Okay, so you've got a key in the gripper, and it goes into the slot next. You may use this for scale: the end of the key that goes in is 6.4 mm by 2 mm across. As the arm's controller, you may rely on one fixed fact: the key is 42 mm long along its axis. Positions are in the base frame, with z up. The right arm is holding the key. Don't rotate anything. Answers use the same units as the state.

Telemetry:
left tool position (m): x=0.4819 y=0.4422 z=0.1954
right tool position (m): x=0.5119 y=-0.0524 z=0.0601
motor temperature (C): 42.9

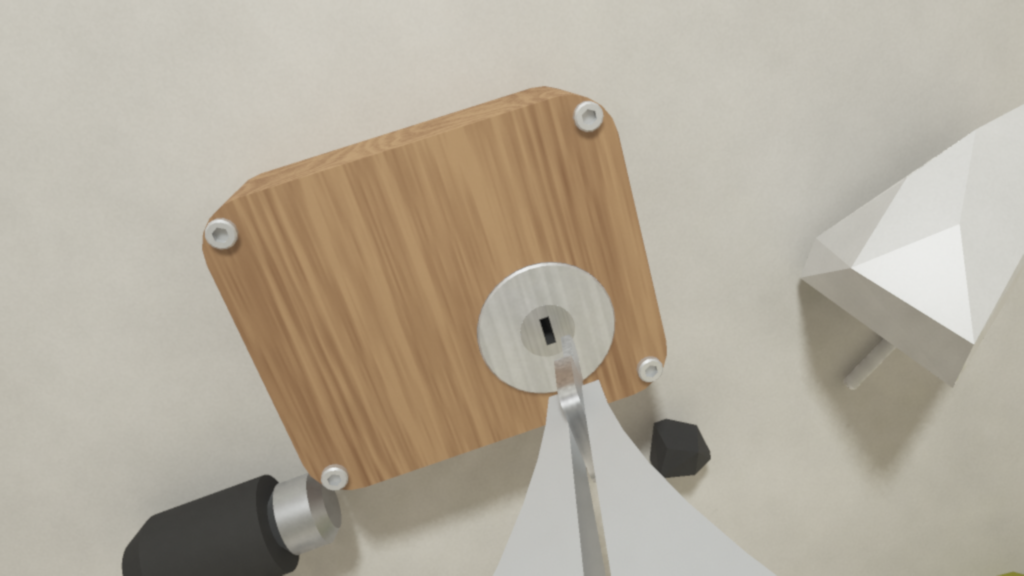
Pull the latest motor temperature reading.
42.9 C
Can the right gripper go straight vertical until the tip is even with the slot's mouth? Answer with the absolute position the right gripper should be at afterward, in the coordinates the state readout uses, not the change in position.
x=0.5119 y=-0.0524 z=0.0554
